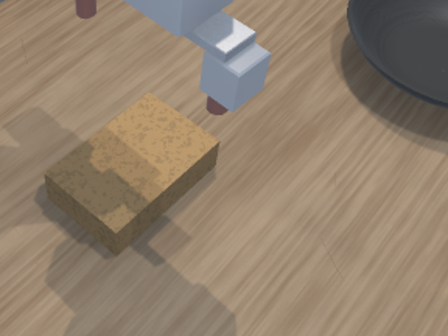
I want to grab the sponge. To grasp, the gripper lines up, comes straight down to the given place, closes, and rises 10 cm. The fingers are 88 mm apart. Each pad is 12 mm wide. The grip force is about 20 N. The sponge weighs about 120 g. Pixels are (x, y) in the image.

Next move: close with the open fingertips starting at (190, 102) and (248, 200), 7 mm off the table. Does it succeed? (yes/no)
no
